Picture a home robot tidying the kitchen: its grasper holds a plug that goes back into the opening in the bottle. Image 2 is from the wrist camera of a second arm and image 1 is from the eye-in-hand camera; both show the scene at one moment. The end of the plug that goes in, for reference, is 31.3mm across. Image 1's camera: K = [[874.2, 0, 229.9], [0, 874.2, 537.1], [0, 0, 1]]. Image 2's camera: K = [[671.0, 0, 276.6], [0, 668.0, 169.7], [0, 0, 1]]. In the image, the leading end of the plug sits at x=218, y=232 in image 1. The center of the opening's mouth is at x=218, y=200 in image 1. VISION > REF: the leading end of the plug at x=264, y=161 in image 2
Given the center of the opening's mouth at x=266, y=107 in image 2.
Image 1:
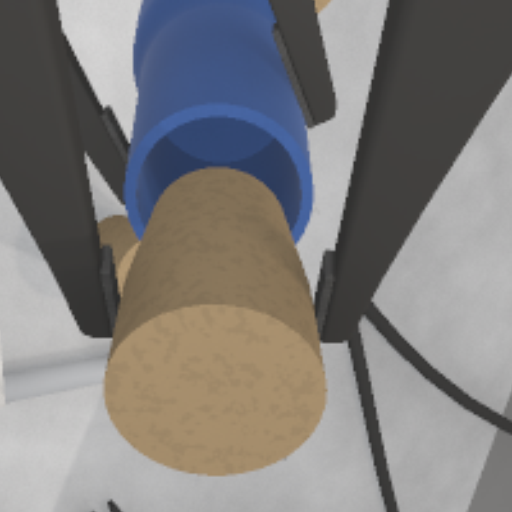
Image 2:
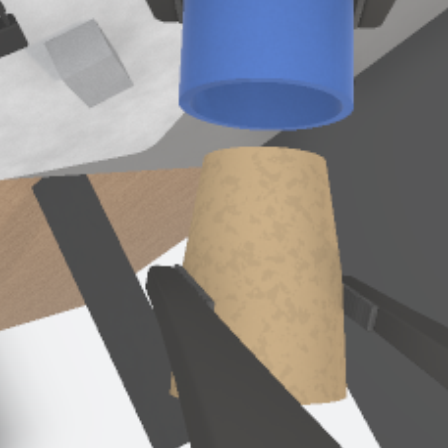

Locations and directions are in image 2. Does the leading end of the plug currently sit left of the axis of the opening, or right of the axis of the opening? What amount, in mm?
0 mm
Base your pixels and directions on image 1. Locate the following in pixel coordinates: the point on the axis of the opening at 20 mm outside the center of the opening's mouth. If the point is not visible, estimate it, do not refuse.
x=217, y=259
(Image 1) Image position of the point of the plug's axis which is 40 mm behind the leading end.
x=215, y=375
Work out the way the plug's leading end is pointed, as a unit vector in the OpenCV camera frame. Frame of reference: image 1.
[0.00, -0.77, 0.64]
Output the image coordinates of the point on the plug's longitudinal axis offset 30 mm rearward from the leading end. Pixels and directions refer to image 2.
x=260, y=311
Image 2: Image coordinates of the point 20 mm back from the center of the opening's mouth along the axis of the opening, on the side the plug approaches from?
x=263, y=202
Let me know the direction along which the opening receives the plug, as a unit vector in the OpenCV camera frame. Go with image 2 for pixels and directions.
[0.02, -0.98, 0.21]
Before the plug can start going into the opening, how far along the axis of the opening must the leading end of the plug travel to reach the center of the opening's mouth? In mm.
11 mm
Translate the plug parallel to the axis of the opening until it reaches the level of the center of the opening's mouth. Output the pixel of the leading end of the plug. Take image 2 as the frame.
x=266, y=107
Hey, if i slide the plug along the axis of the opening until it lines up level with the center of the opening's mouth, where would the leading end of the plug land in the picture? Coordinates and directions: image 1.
x=218, y=200
